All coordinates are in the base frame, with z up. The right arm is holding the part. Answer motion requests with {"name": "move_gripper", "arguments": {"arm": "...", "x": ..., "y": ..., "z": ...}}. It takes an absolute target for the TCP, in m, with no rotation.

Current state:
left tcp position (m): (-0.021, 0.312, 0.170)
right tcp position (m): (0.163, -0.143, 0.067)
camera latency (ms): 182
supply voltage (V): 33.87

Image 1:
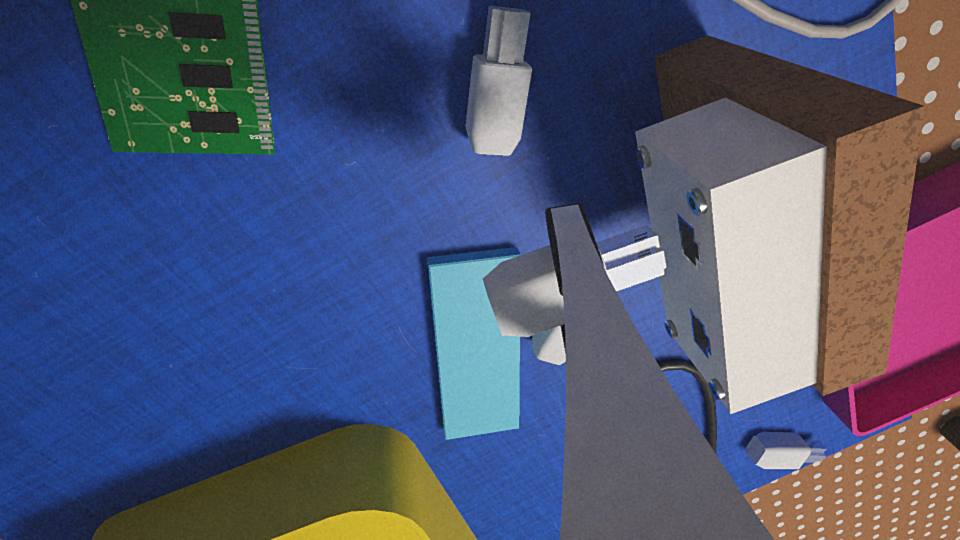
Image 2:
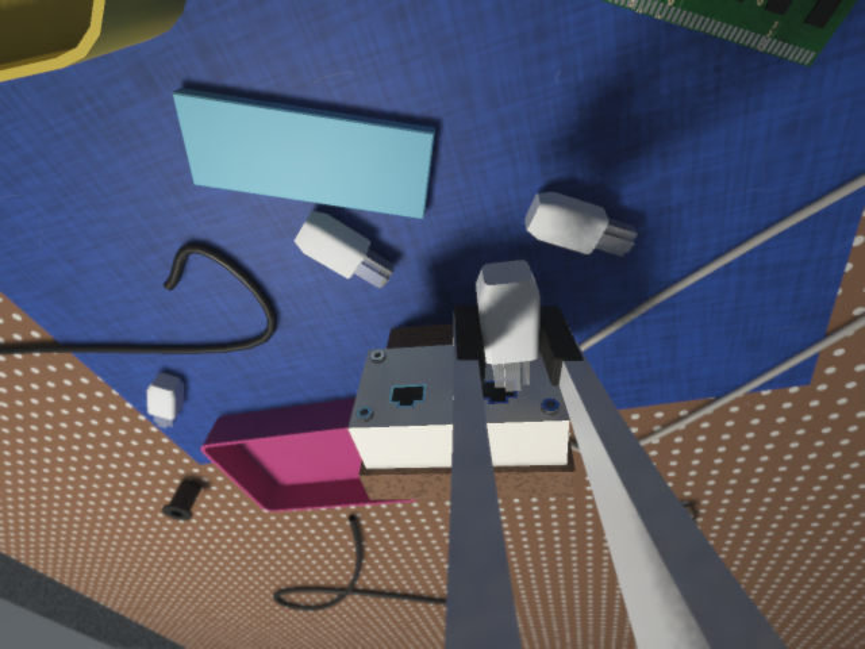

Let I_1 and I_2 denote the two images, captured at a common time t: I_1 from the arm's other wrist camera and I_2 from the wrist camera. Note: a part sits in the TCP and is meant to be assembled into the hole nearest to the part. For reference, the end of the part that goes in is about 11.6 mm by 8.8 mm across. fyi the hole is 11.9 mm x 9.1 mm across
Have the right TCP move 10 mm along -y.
{"name": "move_gripper", "arguments": {"arm": "right", "x": 0.163, "y": -0.153, "z": 0.067}}
